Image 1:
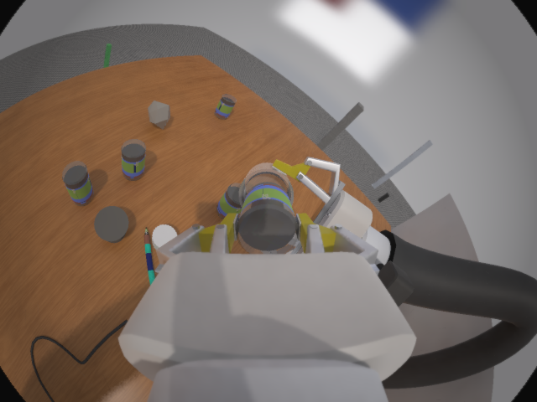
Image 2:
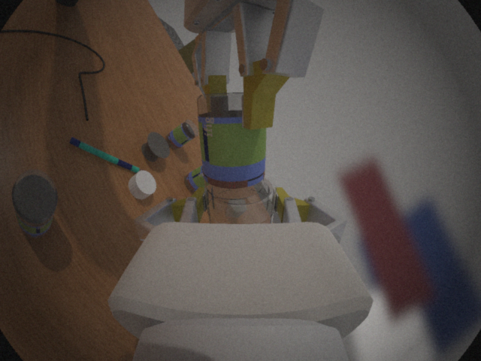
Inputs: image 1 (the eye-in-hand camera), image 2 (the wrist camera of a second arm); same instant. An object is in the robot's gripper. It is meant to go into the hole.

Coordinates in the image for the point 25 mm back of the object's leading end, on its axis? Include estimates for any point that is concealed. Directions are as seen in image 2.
(233, 149)
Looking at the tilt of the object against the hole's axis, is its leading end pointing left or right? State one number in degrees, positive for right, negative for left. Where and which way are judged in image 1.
-1
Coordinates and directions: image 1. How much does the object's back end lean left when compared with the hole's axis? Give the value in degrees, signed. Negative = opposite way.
-1
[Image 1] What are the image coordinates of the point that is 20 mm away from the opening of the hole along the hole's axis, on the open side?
(265, 203)
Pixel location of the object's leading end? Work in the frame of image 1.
(267, 202)
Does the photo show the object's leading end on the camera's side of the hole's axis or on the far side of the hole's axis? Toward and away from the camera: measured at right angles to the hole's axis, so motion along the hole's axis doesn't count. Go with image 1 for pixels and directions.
far side
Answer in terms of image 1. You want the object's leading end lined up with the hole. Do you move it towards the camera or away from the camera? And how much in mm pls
5.1 mm towards
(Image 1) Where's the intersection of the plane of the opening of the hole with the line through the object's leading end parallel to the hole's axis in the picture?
(267, 201)
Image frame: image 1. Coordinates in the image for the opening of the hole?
(266, 196)
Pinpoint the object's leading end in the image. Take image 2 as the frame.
(234, 185)
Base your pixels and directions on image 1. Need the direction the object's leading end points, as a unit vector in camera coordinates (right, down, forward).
[-0.01, -0.33, 0.94]
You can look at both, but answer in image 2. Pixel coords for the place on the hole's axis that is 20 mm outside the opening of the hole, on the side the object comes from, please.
(240, 158)
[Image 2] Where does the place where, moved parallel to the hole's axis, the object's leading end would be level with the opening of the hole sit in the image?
(234, 188)
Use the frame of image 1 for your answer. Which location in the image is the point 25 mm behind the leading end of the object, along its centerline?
(267, 213)
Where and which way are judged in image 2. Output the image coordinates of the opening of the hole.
(240, 185)
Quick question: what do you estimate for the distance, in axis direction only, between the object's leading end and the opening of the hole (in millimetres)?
2.4
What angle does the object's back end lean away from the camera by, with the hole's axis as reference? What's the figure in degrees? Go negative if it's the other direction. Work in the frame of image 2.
-1
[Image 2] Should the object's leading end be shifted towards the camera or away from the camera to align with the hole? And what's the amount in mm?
3.4 mm away
